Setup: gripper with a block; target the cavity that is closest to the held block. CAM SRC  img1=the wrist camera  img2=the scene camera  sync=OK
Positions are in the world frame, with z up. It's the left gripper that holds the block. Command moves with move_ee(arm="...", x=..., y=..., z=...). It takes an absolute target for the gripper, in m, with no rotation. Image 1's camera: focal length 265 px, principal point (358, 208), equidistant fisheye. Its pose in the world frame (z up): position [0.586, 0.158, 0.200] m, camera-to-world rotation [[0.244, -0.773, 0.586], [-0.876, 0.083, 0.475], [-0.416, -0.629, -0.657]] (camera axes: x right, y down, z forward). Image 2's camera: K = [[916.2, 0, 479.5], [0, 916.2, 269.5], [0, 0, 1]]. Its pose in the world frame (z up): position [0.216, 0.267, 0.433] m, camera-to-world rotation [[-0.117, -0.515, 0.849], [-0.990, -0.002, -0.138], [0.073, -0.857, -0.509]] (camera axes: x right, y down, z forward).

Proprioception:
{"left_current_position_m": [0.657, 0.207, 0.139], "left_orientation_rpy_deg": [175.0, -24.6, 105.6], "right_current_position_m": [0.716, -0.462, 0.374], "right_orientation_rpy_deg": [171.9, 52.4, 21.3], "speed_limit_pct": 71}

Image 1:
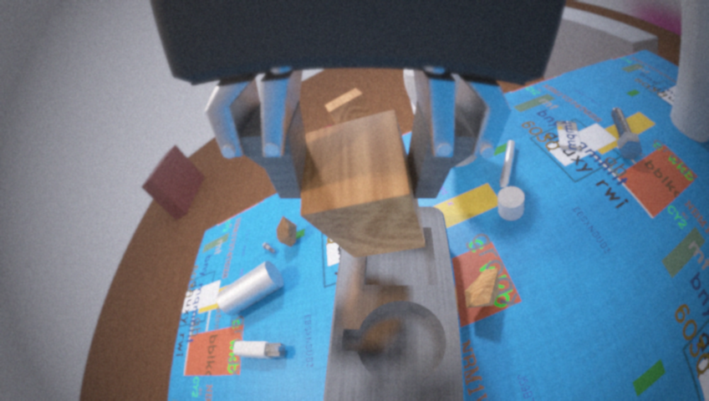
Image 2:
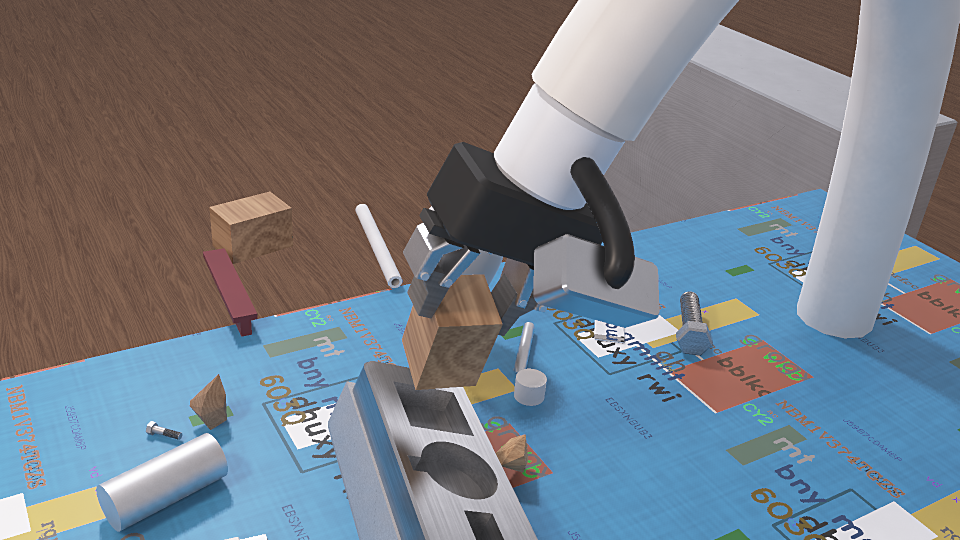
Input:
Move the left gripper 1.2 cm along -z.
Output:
move_ee(arm="left", x=0.657, y=0.207, z=0.127)

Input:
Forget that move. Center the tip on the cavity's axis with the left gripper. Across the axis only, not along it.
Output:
move_ee(arm="left", x=0.657, y=0.197, z=0.135)
